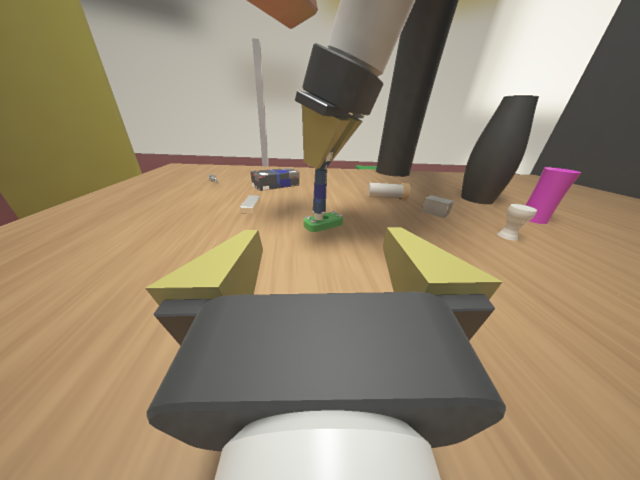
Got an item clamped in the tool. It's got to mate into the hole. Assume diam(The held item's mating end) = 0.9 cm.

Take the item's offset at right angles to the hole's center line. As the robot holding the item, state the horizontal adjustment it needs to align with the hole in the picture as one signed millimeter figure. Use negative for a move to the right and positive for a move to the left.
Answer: -6 mm
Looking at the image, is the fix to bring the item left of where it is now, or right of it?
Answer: The fix is to bring it right.
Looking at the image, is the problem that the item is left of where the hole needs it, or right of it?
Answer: It's left of it.
